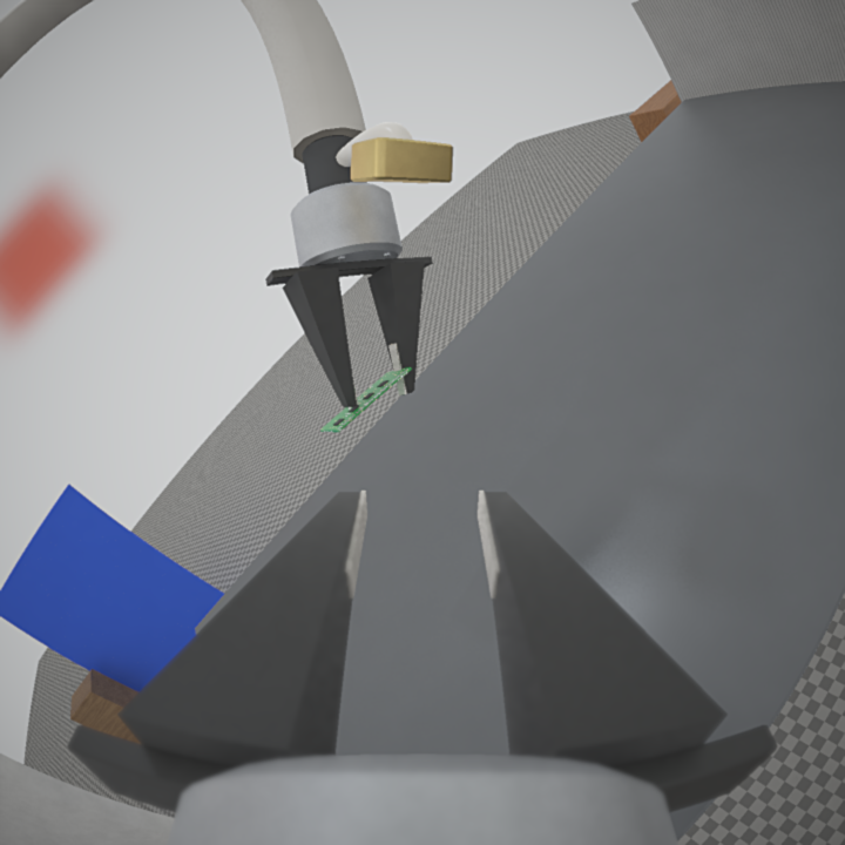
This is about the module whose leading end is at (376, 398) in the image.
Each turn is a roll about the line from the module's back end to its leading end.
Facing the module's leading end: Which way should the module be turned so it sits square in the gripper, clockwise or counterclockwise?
Clockwise
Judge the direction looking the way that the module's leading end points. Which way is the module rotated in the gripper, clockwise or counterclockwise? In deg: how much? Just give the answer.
Clockwise, 26°
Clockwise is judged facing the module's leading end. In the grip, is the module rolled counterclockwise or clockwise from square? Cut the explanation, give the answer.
Counterclockwise
